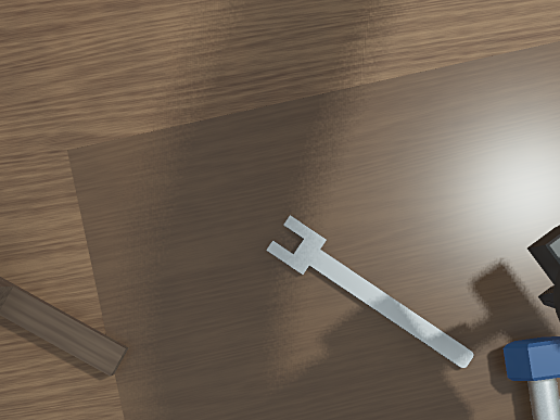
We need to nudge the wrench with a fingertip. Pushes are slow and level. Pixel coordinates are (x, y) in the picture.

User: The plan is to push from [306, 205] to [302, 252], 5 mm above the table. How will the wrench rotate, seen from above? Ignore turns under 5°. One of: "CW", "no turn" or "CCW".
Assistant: CCW
